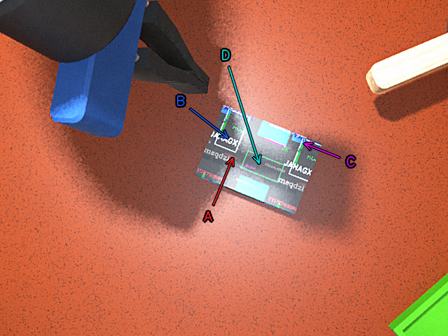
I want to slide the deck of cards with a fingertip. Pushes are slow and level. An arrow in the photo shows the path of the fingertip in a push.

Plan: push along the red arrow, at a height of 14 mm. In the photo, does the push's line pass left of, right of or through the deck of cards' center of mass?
Left of it

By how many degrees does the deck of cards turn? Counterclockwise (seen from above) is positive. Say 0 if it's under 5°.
-22
